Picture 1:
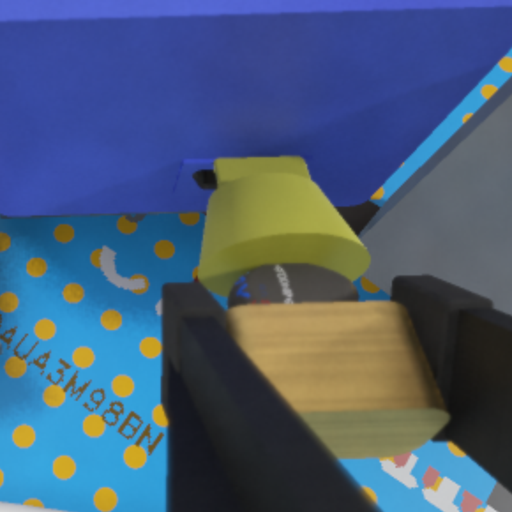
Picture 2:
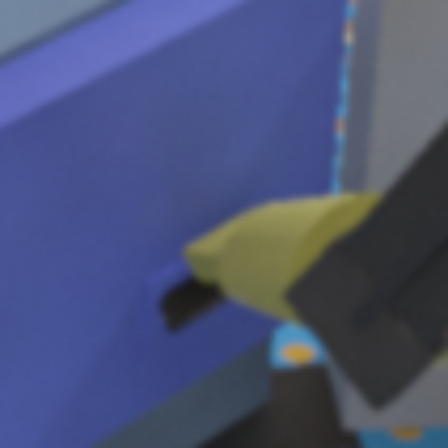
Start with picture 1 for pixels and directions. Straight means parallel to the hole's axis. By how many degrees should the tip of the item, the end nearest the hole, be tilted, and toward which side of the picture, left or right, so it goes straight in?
5° to the right

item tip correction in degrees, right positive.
5

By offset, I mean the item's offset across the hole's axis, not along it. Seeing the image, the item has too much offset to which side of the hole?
The right

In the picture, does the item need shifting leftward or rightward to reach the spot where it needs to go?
It needs shifting leftward.

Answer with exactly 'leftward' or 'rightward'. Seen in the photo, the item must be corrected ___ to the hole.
leftward

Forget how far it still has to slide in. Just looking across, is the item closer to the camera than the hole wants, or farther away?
closer

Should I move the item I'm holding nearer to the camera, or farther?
I should move it farther.

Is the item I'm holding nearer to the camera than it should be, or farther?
It's nearer than it should be.

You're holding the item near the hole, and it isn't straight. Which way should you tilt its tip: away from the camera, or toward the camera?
toward

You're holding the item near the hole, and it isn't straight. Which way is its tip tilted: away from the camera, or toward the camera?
away

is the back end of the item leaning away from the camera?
no
